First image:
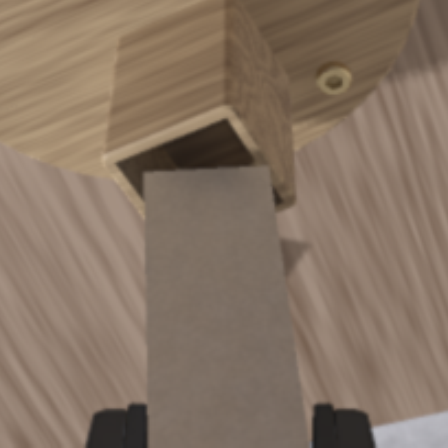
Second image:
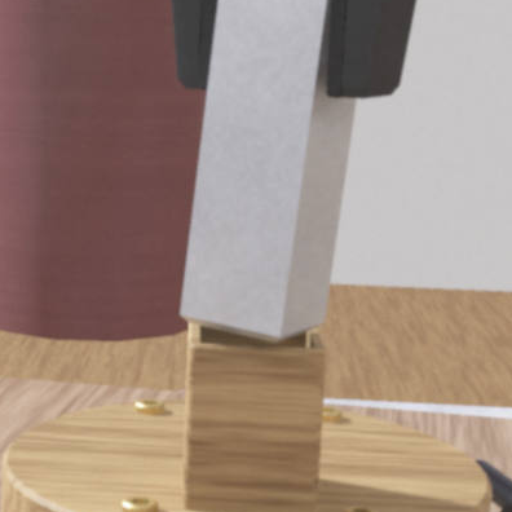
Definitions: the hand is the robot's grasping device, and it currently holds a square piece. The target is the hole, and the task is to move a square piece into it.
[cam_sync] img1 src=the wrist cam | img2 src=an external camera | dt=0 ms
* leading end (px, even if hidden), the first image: (206, 210)
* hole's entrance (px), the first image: (200, 182)
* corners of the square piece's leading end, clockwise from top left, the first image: (152, 172), (259, 167), (258, 246), (155, 252)
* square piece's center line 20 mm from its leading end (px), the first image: (216, 331)
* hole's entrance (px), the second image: (255, 333)
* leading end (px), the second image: (252, 325)
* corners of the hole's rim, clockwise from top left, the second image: (199, 319), (306, 323), (315, 347), (200, 343)
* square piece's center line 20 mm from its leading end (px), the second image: (269, 193)
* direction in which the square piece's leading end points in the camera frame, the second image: [-0.10, 0.97, 0.23]
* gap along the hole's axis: 1.8 mm
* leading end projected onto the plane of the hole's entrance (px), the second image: (251, 337)
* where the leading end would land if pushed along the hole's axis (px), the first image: (206, 200)
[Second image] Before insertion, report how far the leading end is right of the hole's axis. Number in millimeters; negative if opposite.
-0.5
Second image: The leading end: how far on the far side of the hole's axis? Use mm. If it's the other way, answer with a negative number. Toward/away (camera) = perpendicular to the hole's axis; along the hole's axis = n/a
-3.2
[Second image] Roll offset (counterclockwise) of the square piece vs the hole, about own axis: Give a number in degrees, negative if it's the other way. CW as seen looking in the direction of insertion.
-28
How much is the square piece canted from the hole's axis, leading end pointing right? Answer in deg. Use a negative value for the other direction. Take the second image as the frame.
-5
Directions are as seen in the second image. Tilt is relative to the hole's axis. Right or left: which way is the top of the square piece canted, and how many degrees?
Right, 5 degrees
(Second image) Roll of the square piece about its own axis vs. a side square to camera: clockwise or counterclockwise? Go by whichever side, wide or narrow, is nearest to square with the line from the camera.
clockwise
